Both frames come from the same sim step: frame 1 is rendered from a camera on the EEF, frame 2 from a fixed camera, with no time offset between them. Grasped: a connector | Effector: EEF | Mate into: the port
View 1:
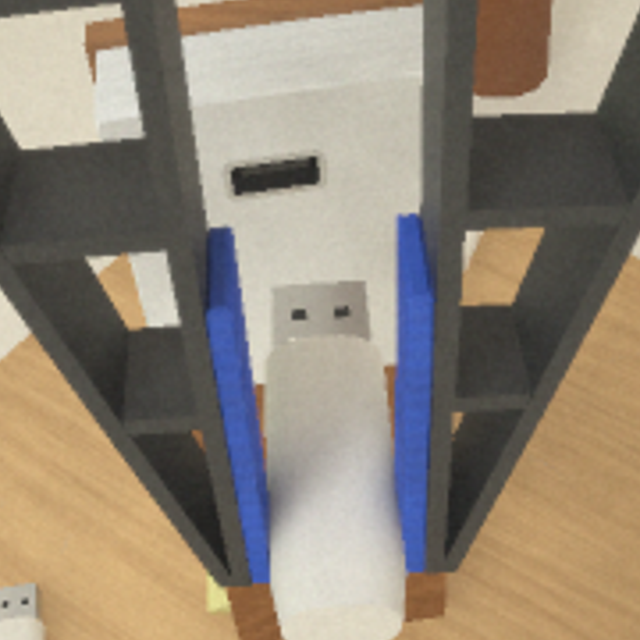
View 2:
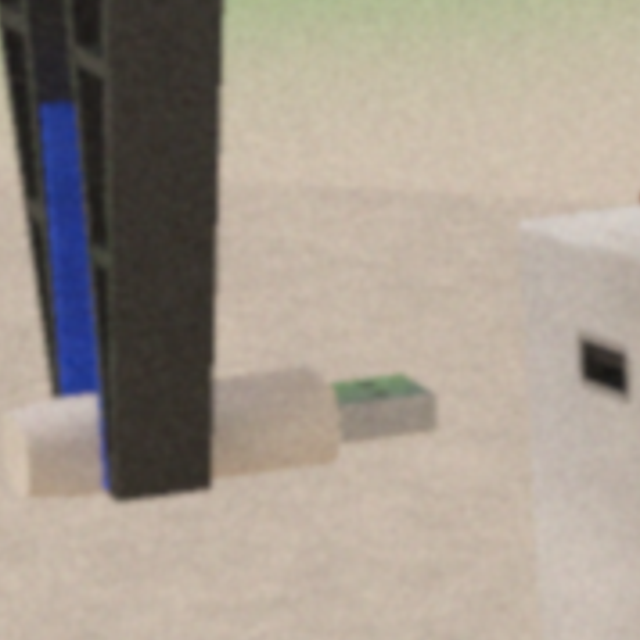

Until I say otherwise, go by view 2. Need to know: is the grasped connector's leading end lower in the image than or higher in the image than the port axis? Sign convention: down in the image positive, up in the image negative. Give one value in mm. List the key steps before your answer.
Tip at x=420, y=401, port at x=603, y=366
Gap along the axis ≈ 25.2 mm
Pushed straight in, it lands at x=614, y=372
Its miss has a component of 7.8 px down in the image
Scale that way ≈ 8.35 px/mm
Offset = 7.8 / 8.35 = 0.9 mm
Answer: +0.9

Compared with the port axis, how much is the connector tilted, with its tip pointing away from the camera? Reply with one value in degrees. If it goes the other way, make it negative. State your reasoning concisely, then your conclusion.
Tip at x=420, y=401
30 mm back along its center line: x=173, y=434
If it were straight, that would be at x=180, y=437
The difference has a component of 6.9 px away from the camera
At about 2.85 px/mm, that's 6.9 / 2.85 = 2.4 mm
Its rear end leans asin(2.4 / 30) = 5° that way, so its tip points toward the camera
Answer: -5

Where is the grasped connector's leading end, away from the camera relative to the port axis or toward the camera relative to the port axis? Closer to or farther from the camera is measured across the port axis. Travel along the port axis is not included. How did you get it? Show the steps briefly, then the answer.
View 2: tip at x=420, y=401, port at x=603, y=366
View 1: tip at x=319, y=294, port at x=275, y=175
Let g be the gap along the axis, d the offset away from view 2's camera, and s the offset downward in view 2
s ≈ 0.9 mm
In view 2 it looks 21.7 mm out along the axis: 0.91 g + 0.42 d = 21.7
In view 1 it looks 3.0 mm across the axis (right is positive): -0.98 d + 0.2 s = 3.0
Solving: g = 25.2 mm, d = -2.9 mm
Answer: toward

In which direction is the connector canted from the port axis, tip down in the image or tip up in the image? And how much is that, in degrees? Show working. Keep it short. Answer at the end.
Tip at x=420, y=401
30 mm back along its center line: x=173, y=434
If it were straight, that would be at x=180, y=437
The difference has a component of 4.2 px up in the image
At about 8.69 px/mm, that's 4.2 / 8.69 = 0.5 mm
Its rear end leans asin(0.5 / 30) = 1° that way, so its tip points down in the image
Answer: down, 1 degree
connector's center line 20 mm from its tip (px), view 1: x=327, y=414
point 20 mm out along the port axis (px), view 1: x=290, y=269
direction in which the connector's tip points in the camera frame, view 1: [-0.07, -0.80, 0.59]
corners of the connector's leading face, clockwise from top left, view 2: x=403, y=372, x=436, y=393, x=438, y=431, x=405, y=409
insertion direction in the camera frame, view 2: [0.92, -0.14, 0.37]
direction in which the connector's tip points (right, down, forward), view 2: [0.95, -0.12, 0.29]
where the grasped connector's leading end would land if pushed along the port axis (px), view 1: x=296, y=174

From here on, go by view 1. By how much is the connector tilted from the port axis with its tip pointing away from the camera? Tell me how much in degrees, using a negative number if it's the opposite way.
0
